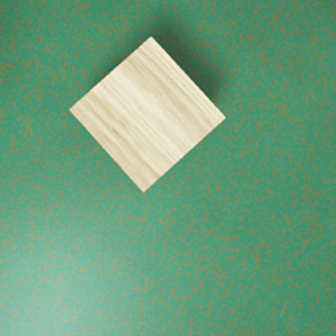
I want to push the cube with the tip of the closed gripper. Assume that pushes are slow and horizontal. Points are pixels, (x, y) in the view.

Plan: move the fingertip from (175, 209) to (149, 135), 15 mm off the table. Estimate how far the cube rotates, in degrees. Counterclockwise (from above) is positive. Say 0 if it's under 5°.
0
